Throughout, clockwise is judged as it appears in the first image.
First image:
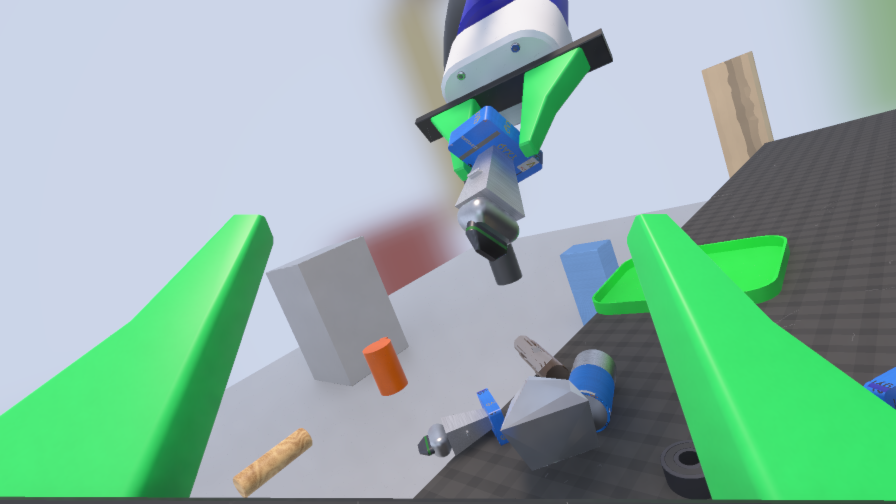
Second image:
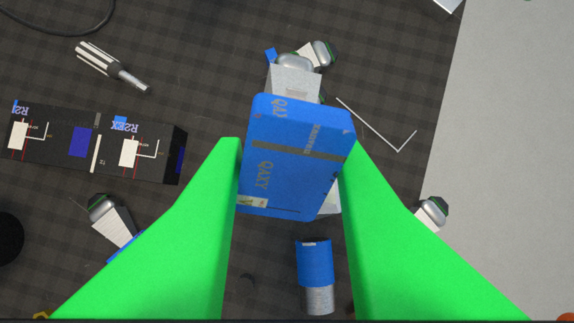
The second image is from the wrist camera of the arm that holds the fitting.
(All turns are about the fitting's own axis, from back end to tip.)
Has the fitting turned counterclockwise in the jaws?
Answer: Yes
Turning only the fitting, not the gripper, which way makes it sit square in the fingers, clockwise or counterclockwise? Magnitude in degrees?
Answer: Clockwise, 14°
